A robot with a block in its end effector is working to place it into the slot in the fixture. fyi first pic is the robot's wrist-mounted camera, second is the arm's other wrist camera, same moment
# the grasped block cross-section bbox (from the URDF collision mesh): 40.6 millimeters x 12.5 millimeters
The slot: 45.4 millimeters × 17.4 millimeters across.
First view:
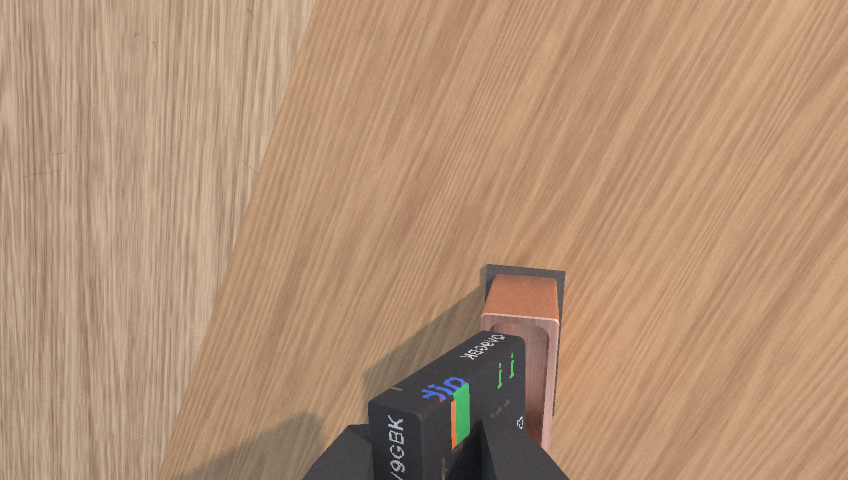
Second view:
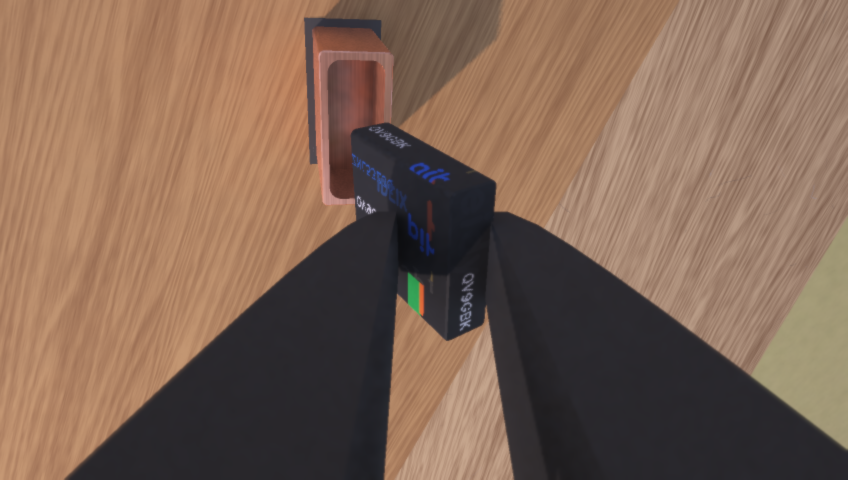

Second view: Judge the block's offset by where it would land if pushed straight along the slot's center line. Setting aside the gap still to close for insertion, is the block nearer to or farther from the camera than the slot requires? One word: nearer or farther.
farther
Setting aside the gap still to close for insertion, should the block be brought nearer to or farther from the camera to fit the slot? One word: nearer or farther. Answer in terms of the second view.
nearer
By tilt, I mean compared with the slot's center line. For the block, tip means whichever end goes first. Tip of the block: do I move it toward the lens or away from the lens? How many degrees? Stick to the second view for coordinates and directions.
Away from the lens, 7°
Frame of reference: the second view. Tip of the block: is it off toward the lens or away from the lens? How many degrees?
Toward the lens, 7°
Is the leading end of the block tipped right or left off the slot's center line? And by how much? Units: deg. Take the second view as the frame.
21° left
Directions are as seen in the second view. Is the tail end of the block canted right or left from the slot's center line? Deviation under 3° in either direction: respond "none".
right
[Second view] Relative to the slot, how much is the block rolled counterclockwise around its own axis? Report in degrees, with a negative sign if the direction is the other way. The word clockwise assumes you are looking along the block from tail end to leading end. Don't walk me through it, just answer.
+4
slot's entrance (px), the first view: [514, 397]
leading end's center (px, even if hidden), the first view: [502, 410]
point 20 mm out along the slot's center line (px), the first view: [510, 432]
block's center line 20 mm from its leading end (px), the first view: [463, 447]
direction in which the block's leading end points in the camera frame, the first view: [0.54, -0.17, 0.82]
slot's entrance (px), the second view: [356, 133]
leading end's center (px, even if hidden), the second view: [373, 193]
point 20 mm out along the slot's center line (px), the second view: [363, 156]
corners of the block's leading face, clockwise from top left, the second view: [351, 130], [389, 122], [392, 245], [359, 257]
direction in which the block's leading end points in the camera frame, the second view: [-0.56, -0.44, 0.70]
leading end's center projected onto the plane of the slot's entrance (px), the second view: [362, 160]
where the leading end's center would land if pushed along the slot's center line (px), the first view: [509, 368]
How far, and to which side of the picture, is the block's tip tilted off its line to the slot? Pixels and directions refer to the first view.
22° to the right
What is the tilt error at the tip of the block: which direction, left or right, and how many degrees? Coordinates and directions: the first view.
Right, 22°
